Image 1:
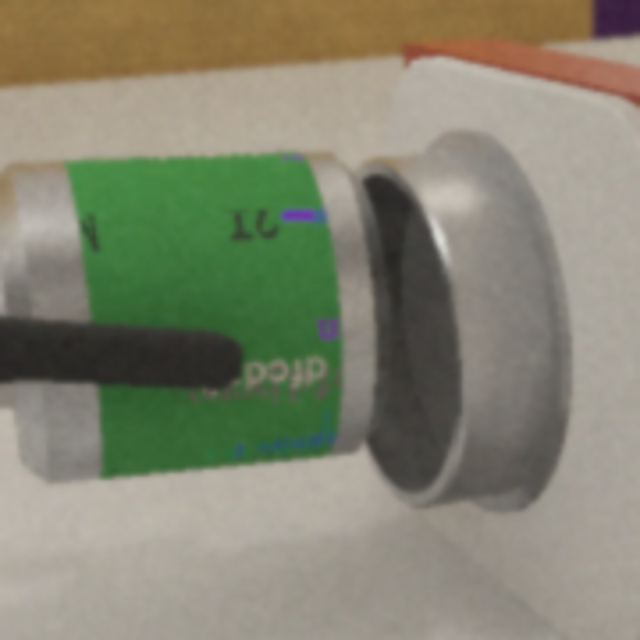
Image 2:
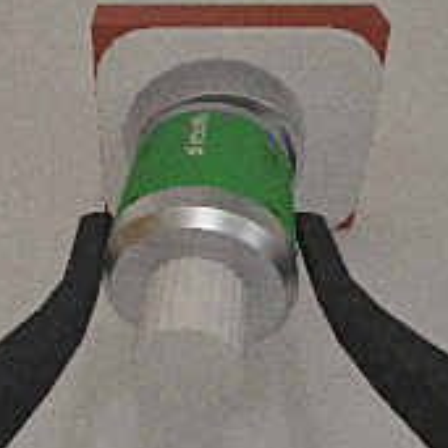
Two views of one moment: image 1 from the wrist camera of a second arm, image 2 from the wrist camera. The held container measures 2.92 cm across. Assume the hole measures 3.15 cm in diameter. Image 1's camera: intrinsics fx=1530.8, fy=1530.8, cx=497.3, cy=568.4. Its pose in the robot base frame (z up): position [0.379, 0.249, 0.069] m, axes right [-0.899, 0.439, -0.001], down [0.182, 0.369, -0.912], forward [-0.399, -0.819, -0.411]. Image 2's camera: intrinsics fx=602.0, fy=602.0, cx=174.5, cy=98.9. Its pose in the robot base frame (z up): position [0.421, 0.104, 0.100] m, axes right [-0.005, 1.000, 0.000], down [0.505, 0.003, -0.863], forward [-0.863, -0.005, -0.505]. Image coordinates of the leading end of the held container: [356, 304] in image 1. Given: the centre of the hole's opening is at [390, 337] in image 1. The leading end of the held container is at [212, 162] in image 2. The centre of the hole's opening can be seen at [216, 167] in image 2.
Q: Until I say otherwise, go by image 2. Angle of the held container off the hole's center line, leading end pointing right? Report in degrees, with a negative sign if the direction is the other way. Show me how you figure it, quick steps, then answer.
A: Leading end at [212, 162]
30 mm back along its center line: [198, 279]
If it were straight, that would be at [223, 283]
The difference has a component of 24.6 px left
At about 6.75 px/mm, that's 24.6 / 6.75 = 3.6 mm
Its rear end leans asin(3.6 / 30) = 7° that way, so its leading end points right
=> 7
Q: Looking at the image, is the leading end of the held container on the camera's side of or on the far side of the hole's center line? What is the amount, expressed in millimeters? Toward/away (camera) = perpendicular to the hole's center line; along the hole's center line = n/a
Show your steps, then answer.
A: Image 2: leading end at [212, 162], hole at [216, 167]
Image 1: leading end at [356, 304], hole at [390, 337]
Let g be the gap along the axis, d the offset away from image 2's camera, and s the offset to the right in image 2
s ≈ -0.7 mm
In image 2 it looks -1.0 mm out along the axis: 0.6 g + 0.8 d = -1.0
In image 1 it looks 2.8 mm out along the axis: 0.93 g + 0.07 d - 0.36 s = 2.8
Solving: g = 3.0 mm, d = -3.5 mm
=> Camera's side, 3.5 mm
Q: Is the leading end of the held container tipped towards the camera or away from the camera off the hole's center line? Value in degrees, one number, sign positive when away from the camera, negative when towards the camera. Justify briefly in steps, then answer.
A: Leading end at [212, 162]
30 mm back along its center line: [198, 279]
If it were straight, that would be at [223, 283]
The difference has a component of 4.6 px towards the camera
At about 4.8 px/mm, that's 4.6 / 4.8 = 1.0 mm
Its rear end leans asin(1.0 / 30) = 2° that way, so its leading end points away from the camera
=> 2
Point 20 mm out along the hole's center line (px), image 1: [192, 363]
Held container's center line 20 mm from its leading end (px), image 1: [149, 318]
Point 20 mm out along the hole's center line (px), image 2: [223, 238]
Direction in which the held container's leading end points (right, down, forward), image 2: [0.12, -0.48, 0.87]
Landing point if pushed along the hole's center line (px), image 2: [211, 153]
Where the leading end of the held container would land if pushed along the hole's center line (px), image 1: [384, 300]
